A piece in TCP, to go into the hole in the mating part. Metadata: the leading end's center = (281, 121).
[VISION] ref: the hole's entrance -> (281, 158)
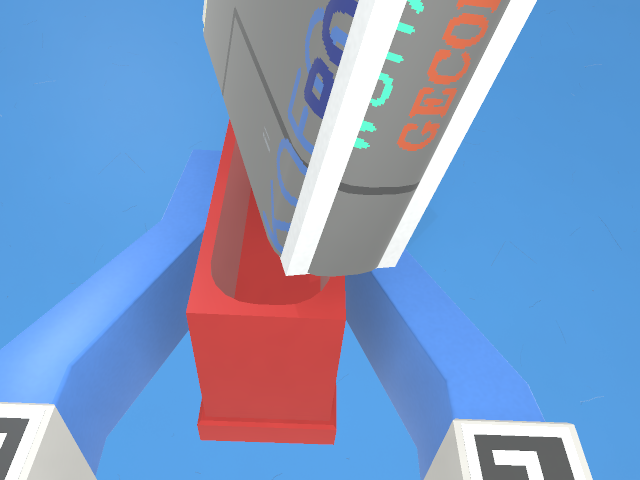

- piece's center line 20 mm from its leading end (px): (305, 19)
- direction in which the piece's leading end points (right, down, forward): [-0.25, 0.69, 0.68]
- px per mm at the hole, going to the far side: 3.0
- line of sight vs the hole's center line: 52°
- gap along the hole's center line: 11.6 mm
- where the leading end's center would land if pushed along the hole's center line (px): (280, 170)

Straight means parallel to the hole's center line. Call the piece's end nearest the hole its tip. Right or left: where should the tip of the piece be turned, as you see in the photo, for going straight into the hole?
right

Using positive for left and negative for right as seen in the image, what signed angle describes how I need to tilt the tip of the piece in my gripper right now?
-11°

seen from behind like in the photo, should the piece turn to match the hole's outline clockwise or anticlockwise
clockwise

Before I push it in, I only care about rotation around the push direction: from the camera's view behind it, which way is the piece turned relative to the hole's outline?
Counterclockwise

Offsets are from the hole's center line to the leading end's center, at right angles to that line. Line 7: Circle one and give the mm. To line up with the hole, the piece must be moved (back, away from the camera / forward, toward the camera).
Back, away from the camera, 3.9 mm

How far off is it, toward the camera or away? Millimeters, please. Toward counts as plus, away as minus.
+3.9 mm
